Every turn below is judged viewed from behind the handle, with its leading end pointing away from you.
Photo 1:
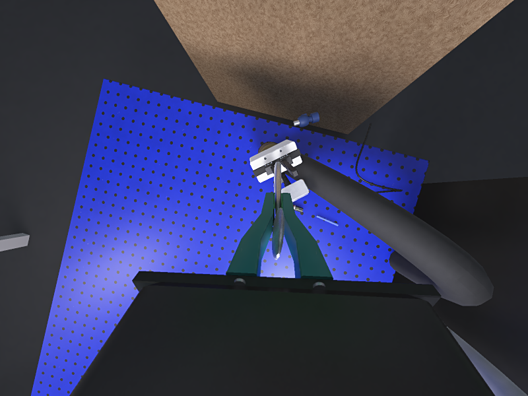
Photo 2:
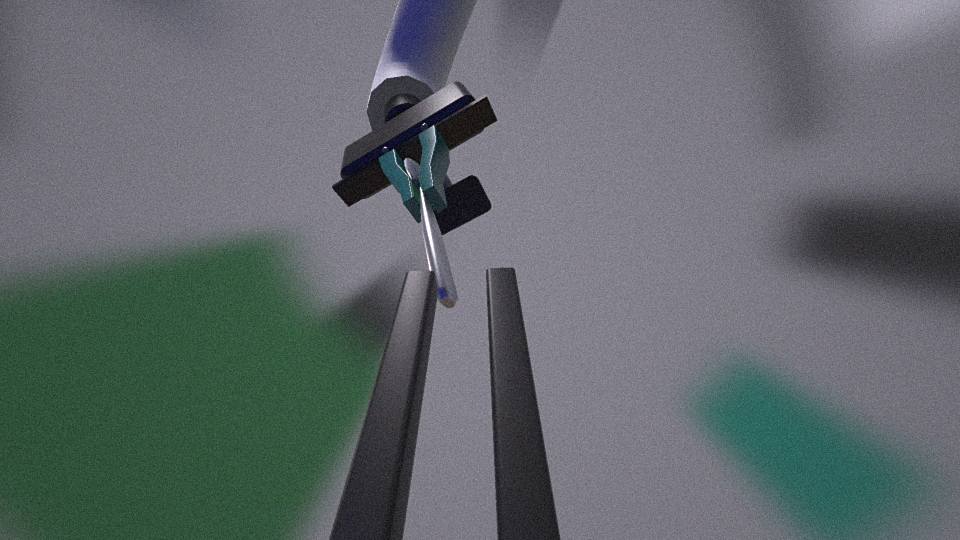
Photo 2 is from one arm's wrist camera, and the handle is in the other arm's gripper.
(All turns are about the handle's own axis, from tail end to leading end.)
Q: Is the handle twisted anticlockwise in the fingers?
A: no
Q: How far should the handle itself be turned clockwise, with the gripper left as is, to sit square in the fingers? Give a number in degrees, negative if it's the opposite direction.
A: -11
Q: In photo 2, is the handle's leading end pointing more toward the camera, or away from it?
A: toward
